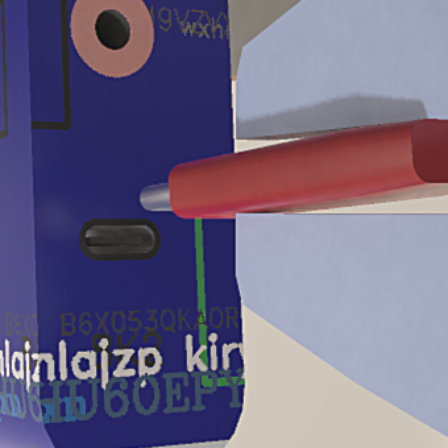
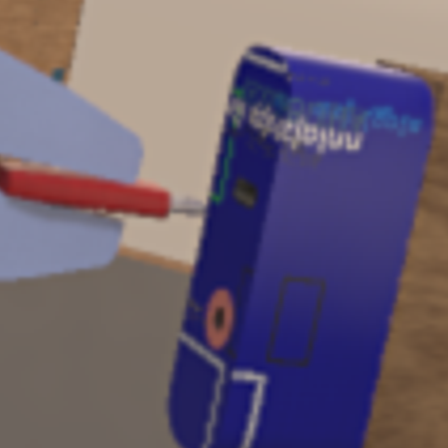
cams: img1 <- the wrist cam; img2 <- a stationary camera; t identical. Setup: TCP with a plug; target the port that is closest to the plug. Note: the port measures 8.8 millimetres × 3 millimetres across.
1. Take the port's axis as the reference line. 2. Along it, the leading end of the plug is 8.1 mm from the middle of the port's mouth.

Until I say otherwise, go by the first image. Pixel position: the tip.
(173, 198)

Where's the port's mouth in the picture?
(120, 239)

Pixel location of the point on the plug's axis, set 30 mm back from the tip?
(403, 161)

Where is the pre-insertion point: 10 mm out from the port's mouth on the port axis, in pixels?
(173, 234)

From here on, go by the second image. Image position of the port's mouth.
(245, 192)

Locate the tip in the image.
(196, 205)

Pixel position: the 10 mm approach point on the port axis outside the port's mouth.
(193, 185)

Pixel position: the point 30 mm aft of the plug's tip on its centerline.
(33, 183)

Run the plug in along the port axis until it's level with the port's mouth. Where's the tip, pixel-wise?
(237, 211)

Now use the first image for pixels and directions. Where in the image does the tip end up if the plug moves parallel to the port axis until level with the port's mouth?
(130, 205)

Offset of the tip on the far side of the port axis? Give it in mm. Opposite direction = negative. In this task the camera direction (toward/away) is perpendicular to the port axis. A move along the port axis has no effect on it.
+1.9

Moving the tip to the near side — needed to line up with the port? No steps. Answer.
yes

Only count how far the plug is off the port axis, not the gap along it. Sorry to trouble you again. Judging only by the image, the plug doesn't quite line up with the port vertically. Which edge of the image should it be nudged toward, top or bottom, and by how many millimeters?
Bottom, 3.5 mm

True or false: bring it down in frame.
True

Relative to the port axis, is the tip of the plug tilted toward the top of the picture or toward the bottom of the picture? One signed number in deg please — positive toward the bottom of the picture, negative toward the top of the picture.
0
